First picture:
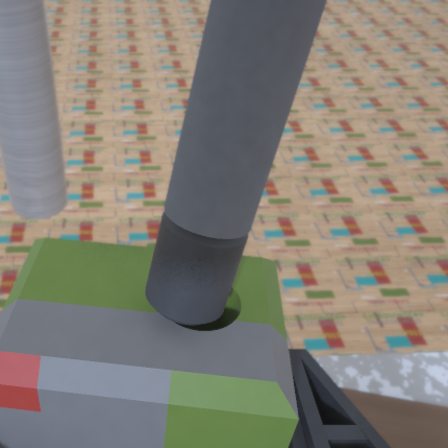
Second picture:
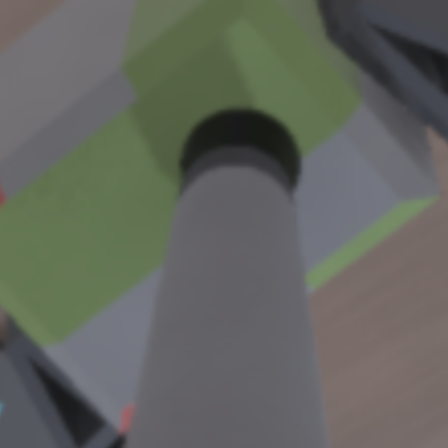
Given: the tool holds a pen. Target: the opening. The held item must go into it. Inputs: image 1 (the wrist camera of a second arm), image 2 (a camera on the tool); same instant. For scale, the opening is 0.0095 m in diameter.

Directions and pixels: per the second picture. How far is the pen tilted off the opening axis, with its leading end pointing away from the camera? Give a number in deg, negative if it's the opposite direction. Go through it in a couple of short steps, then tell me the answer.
If it were straight, the pen would be seen about 22° from end-on
It's seen about 10° from end-on
Its back end leans 22 - 10 = 12° closer to the camera, so its leading end points farther from the camera
So: +12
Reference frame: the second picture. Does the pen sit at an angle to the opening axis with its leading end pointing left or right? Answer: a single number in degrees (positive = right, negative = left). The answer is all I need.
0
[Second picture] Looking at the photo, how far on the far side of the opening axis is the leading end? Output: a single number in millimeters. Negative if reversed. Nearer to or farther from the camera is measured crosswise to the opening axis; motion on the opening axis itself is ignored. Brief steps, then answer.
The second picture: leading end at (235,201), opening at (240,164)
The first picture: leading end at (182,304), opening at (200,300)
Let g be the gap along the axis, d the offset away from the second picture's camera, and s the offset to the right in the second picture
s ≈ -0.3 mm
In the second picture it looks 2.9 mm out along the axis: 0.35 g + 0.93 d = 2.9
In the first picture it looks -0.8 mm out along the axis: 0.72 g - 0.55 d - 0.42 s = -0.8
Solving: g = 0.9 mm, d = 2.8 mm
So: +2.8
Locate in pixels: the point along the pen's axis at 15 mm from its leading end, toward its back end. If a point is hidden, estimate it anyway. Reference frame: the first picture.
(216,183)
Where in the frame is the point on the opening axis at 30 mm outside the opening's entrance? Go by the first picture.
(236,28)
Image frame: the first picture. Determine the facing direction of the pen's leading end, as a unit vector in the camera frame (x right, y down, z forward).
[-0.18, 0.85, 0.50]
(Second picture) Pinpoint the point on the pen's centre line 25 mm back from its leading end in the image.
(233,266)
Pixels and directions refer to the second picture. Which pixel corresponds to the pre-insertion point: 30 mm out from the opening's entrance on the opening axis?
(235,332)
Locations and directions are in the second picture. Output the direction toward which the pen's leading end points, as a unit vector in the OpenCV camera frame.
[-0.01, -0.09, 1.00]
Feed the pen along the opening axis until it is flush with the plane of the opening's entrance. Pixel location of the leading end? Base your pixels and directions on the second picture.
(236,197)
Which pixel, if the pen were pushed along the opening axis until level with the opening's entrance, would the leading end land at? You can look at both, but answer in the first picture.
(182,310)
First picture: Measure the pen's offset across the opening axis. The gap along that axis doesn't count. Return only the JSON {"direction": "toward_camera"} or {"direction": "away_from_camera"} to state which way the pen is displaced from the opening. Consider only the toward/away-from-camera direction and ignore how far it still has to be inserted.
{"direction": "toward_camera"}
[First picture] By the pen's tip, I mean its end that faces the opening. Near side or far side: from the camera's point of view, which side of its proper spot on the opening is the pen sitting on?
Near side
